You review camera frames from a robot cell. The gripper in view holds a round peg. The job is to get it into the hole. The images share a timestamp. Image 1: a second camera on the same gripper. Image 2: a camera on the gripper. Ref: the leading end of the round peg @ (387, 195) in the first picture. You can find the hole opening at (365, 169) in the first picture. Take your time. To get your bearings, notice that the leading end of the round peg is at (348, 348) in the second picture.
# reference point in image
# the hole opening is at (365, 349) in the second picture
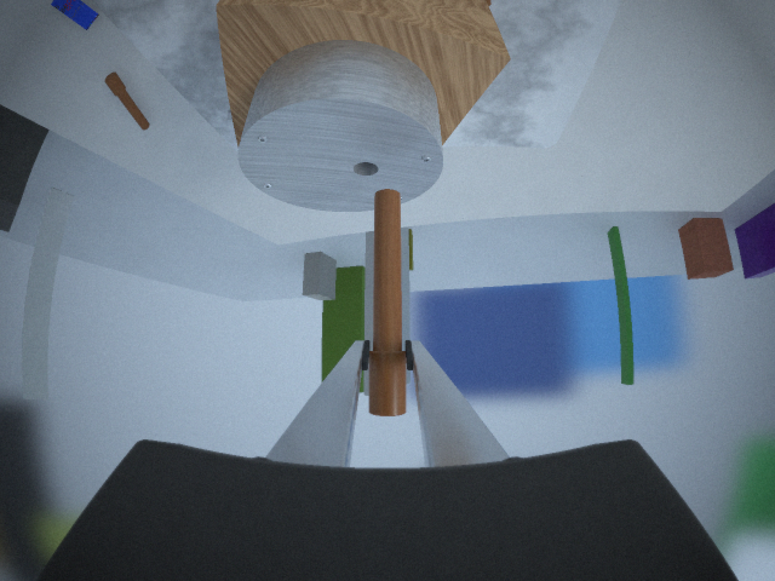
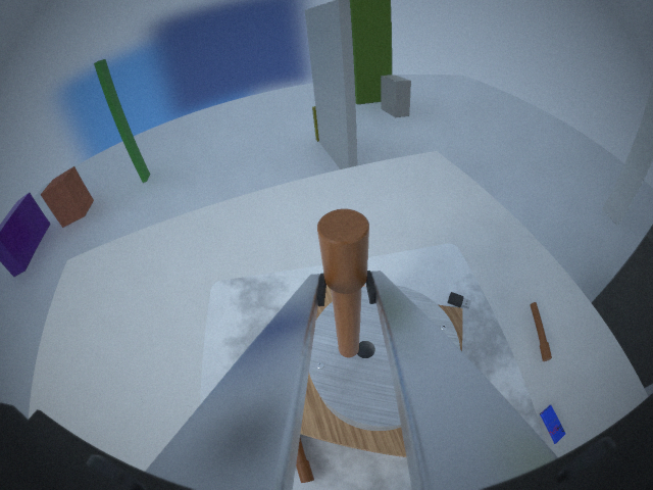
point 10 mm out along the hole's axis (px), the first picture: (365, 187)
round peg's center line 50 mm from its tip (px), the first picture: (387, 313)
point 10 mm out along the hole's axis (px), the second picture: (366, 343)
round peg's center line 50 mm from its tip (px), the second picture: (346, 299)
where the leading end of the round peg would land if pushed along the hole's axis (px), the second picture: (349, 358)
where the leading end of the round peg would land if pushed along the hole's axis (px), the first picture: (387, 162)

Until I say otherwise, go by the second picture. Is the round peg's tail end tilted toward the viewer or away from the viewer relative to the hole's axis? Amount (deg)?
0°

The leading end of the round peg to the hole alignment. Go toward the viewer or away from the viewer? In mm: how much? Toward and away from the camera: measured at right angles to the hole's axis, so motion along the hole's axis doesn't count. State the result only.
away, 6.0 mm

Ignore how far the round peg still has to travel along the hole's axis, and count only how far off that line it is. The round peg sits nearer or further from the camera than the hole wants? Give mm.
Nearer, 6.0 mm.

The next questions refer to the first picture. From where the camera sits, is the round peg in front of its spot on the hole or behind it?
in front

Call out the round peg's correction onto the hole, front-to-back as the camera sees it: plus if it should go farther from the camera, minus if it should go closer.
+5.6 mm
